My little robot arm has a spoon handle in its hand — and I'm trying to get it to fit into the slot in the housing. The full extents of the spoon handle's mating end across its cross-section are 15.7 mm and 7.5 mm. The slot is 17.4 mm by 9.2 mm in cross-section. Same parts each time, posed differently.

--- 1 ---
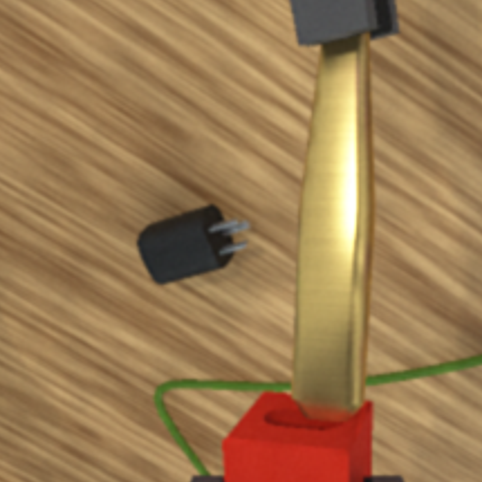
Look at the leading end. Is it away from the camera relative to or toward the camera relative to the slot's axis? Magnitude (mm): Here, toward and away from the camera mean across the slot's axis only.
1.4 mm toward
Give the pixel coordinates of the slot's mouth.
x=302, y=418

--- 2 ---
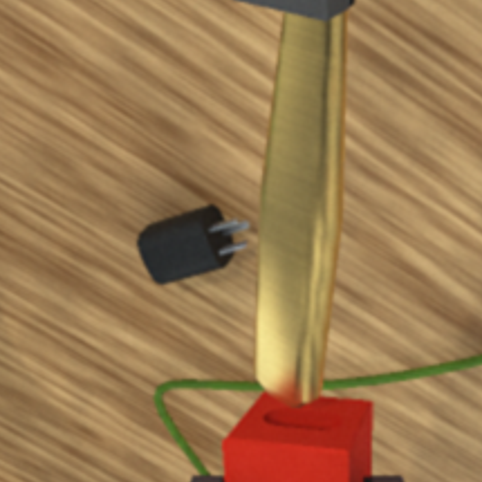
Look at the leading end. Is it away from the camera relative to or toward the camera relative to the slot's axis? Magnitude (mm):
2.9 mm toward
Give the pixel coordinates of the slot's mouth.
x=302, y=418

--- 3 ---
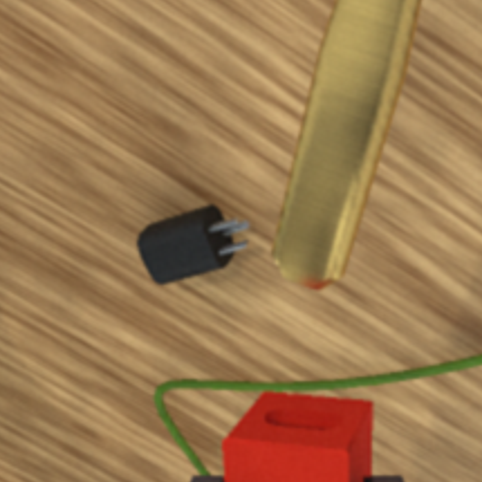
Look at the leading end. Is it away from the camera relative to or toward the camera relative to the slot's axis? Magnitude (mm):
6.8 mm away
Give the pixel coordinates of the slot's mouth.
x=302, y=418

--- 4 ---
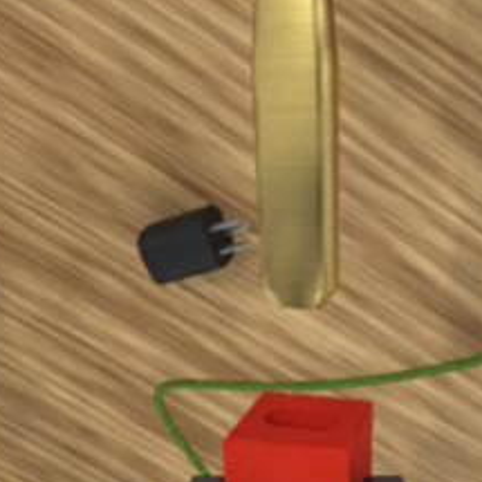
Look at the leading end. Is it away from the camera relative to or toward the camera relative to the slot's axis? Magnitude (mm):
0.0 mm
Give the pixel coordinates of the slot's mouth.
x=302, y=418

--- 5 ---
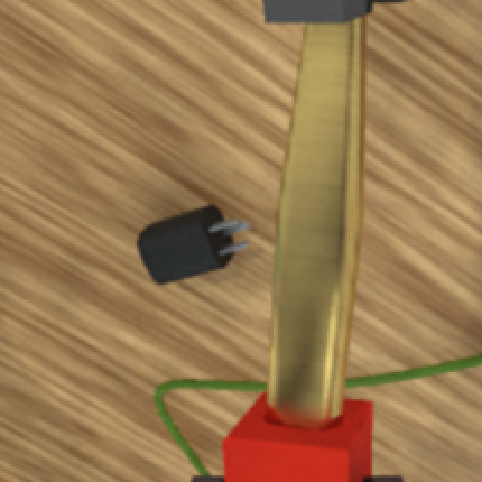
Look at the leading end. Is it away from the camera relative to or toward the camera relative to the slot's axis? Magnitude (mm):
5.1 mm toward
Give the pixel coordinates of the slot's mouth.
x=302, y=418

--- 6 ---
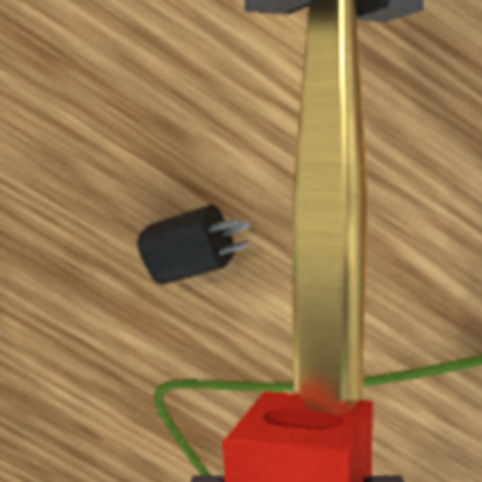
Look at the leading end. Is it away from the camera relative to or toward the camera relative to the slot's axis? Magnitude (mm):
1.3 mm toward
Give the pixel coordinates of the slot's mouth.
x=302, y=418
